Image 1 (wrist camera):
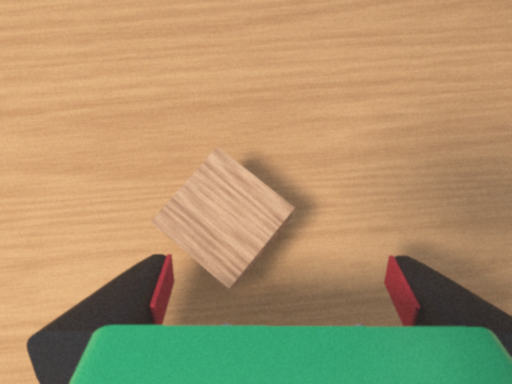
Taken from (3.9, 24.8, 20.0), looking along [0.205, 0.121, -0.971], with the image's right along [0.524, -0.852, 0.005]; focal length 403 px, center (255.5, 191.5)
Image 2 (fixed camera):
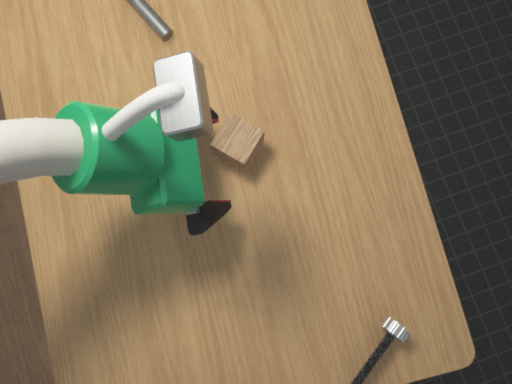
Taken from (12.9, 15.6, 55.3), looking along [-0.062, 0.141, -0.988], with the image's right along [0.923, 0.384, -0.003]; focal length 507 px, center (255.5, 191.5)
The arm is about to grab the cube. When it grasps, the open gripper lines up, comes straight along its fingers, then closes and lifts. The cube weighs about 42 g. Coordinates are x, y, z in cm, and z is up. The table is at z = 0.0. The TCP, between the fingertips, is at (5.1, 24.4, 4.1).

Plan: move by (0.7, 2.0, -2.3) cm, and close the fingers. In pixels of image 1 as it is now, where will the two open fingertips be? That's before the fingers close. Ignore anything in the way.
(154, 234) and (337, 235)

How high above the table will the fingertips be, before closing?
1.8 cm

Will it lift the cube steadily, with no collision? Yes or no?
Yes
